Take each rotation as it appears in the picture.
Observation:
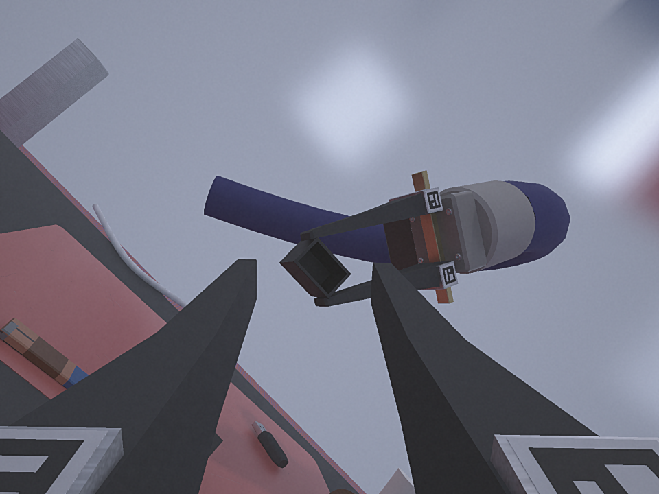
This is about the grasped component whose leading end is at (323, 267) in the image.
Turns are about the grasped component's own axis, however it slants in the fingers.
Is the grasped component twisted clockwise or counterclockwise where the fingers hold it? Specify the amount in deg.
Counterclockwise, 32°
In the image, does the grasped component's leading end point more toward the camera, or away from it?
Toward
